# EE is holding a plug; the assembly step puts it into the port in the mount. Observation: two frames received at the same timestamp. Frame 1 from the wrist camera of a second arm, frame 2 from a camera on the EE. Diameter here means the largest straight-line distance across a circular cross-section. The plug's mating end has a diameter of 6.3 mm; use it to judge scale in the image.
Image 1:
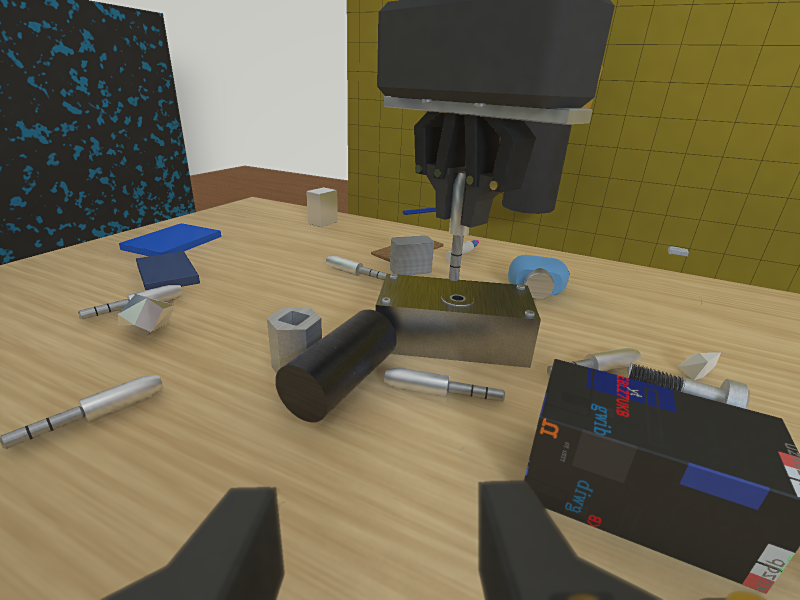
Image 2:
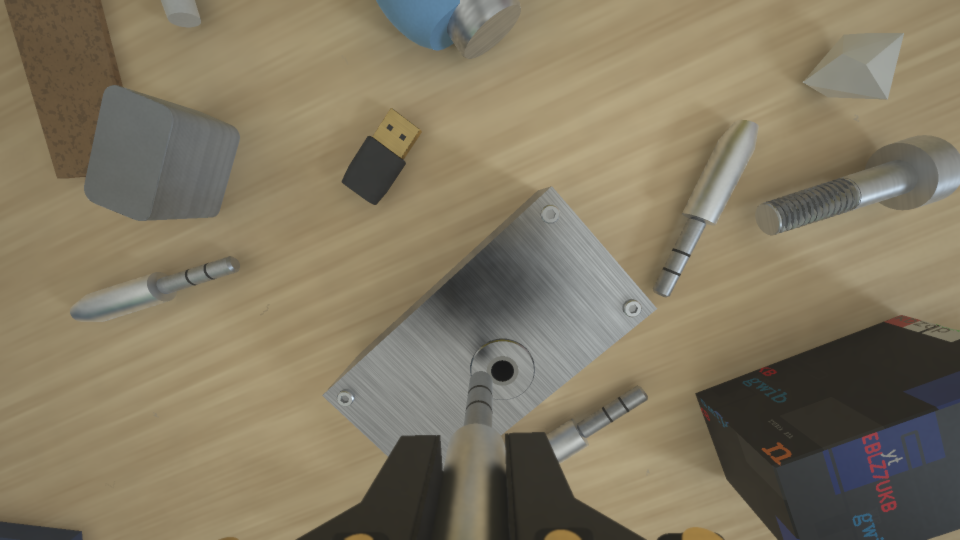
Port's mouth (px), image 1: [457, 298]
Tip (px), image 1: [453, 279]
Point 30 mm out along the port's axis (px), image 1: [463, 251]
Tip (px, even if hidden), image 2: [481, 380]
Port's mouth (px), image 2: [502, 370]
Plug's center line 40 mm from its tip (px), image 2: [473, 486]
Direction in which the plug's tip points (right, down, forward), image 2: [0.01, -0.19, 0.98]
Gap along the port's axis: 9.6 mm
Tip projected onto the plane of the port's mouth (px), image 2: [482, 365]
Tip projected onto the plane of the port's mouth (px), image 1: [452, 293]
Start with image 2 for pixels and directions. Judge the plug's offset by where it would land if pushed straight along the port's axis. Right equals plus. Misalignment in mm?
-6.3 mm
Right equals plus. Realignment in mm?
6.3 mm
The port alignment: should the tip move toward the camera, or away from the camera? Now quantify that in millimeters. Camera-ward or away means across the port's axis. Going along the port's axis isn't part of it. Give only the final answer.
Away, 1.7 mm
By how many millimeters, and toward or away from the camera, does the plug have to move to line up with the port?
1.7 mm away from the camera.
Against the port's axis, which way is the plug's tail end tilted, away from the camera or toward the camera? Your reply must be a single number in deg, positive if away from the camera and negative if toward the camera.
0
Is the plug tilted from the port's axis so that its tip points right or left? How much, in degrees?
0°
